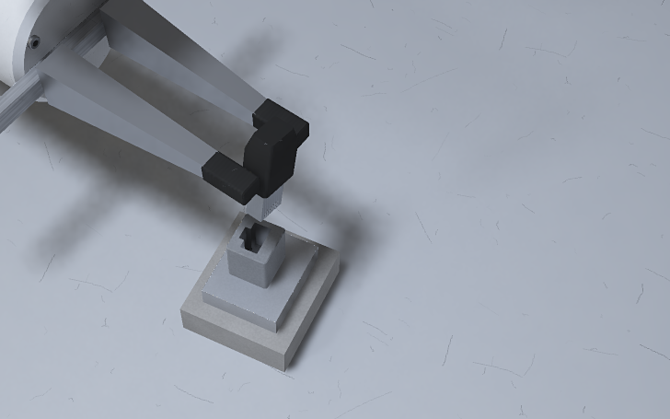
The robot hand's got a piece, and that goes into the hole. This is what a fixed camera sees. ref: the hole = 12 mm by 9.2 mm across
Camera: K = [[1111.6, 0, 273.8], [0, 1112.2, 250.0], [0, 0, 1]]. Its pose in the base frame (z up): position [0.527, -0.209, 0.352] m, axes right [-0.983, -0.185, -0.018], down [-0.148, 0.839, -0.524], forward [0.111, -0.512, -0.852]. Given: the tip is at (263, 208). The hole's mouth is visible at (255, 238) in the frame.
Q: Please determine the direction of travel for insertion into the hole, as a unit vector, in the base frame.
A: [0.00, 0.00, -1.00]

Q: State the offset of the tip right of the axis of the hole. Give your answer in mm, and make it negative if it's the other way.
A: 3

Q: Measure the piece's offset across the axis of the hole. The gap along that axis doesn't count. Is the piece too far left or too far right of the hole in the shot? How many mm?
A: Right, 3 mm

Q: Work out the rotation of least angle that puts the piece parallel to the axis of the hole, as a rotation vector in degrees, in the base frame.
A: [-9, 5, 0]

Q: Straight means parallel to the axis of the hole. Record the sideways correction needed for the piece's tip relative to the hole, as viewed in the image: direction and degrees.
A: Right, 7°

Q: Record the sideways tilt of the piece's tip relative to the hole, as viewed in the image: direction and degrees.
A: Left, 7°

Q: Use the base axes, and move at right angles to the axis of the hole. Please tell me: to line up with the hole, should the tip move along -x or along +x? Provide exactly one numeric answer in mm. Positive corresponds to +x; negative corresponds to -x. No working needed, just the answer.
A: 4

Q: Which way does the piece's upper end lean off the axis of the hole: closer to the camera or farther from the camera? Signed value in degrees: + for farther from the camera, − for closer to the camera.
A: 8

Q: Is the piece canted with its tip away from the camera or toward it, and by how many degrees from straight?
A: Tip toward the camera, 8°

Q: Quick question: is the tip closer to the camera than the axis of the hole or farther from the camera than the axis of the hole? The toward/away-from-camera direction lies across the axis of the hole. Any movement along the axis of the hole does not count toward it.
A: Closer

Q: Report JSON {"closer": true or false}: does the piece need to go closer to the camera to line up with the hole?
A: {"closer": false}

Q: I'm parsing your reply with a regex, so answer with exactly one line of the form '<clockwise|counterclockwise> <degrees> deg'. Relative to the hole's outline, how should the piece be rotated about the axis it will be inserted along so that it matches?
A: counterclockwise 12 deg

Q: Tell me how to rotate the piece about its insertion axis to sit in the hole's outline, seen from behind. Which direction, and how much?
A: Counterclockwise, 12 degrees

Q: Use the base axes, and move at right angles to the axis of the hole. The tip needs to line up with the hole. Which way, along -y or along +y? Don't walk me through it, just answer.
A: -y
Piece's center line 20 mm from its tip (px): (268, 169)
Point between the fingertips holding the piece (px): (277, 164)
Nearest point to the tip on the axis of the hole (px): (253, 204)
